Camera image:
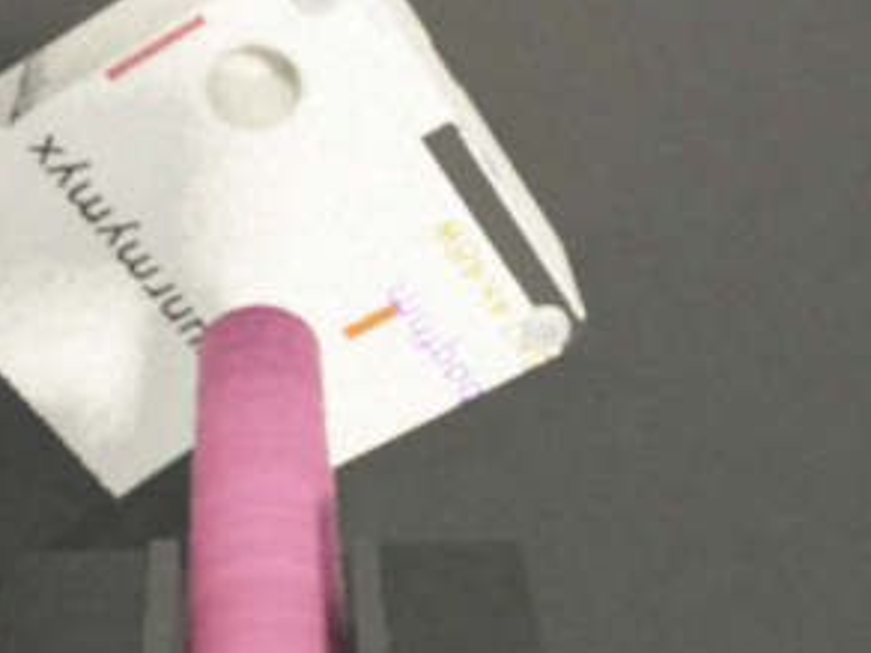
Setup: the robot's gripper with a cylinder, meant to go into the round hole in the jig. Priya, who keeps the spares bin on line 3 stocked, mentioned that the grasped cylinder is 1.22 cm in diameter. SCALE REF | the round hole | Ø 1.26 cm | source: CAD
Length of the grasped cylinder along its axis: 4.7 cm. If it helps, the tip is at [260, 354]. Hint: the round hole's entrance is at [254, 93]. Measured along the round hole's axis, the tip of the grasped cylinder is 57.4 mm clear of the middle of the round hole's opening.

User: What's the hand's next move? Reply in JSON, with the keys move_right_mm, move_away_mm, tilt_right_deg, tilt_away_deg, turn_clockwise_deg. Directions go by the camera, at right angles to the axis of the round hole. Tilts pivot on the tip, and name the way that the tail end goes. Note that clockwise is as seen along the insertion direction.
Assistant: {"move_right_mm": 0.0, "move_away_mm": 0.1, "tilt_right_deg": 0, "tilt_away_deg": 0, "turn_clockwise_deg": 0}

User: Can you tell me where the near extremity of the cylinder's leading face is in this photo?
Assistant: [259, 302]

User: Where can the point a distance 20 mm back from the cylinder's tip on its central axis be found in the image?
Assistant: [262, 490]

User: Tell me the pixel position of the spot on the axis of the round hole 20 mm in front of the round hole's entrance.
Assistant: [255, 169]

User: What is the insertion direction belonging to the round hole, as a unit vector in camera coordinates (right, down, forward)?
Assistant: [-0.03, -0.53, 0.85]

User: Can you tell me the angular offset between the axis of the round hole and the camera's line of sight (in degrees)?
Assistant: 26

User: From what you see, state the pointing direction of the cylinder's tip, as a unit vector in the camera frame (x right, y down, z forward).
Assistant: [-0.03, -0.53, 0.85]

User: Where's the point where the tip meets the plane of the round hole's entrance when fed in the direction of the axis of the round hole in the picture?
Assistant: [254, 93]

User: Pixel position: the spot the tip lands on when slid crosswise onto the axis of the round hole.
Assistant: [260, 355]
